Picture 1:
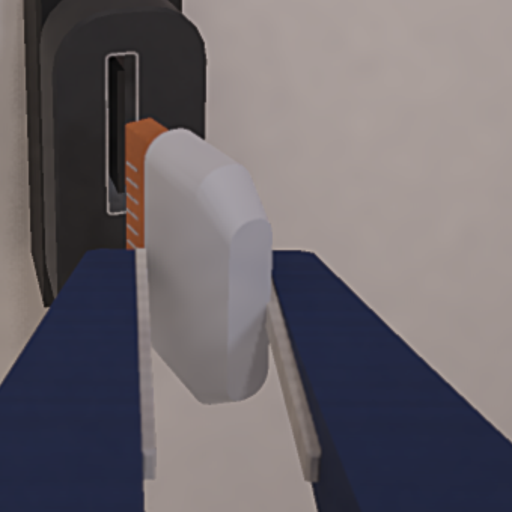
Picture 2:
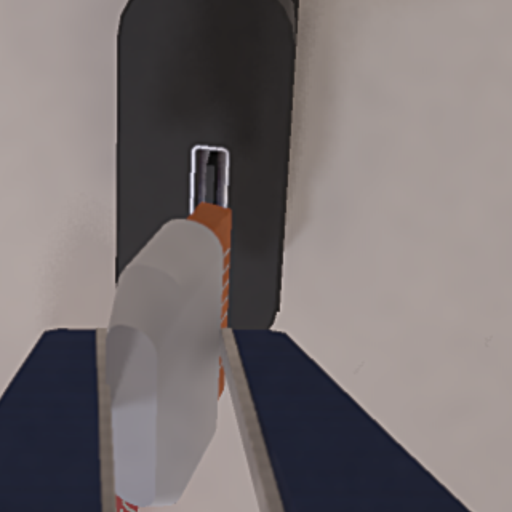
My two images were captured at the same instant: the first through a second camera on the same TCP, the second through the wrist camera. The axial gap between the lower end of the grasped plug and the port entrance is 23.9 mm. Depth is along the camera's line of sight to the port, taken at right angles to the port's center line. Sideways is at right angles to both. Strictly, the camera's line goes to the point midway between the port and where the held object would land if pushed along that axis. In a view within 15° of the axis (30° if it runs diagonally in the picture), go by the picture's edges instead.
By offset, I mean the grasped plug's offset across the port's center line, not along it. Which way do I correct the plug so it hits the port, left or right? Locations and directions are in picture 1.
right
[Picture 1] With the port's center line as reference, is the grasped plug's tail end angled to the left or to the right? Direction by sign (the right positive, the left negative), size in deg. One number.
14
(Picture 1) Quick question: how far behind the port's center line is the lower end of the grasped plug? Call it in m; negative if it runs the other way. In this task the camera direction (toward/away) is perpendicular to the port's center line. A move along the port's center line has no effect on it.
0.001
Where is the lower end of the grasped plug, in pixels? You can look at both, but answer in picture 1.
x=138, y=211
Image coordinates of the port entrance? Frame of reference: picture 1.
x=122, y=134
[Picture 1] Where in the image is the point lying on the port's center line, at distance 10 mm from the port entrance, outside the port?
x=135, y=158
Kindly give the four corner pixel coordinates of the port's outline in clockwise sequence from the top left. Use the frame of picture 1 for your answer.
x=107, y=56, x=136, y=53, x=136, y=209, x=108, y=213
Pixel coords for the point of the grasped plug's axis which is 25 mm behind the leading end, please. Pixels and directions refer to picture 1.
x=230, y=294
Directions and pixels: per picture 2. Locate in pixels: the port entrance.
x=207, y=232
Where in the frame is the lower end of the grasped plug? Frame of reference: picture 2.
x=213, y=297
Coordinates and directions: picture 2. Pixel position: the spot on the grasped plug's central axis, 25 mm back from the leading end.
x=144, y=397
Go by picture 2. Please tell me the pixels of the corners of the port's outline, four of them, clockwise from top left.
x=194, y=147, x=226, y=150, x=219, y=313, x=189, y=308
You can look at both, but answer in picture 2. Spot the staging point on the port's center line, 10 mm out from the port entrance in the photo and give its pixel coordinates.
x=201, y=260
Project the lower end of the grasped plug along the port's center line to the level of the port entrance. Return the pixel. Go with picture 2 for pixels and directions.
x=225, y=223
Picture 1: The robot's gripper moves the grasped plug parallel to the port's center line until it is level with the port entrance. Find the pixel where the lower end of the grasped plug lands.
x=106, y=146
